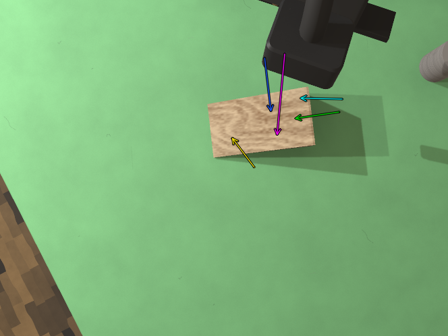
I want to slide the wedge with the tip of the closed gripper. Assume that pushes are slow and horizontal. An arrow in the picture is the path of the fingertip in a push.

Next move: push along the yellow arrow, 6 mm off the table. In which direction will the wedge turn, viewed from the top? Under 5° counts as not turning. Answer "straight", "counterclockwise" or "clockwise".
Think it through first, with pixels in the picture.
The push goes from [254, 167] to [232, 138].
In the picture, it goes mostly up.
The center of mass is at [273, 122].
The push's line passes left of the center of mass.
Pushing up, left of the center of mass, turns it clockwise.
Answer: clockwise
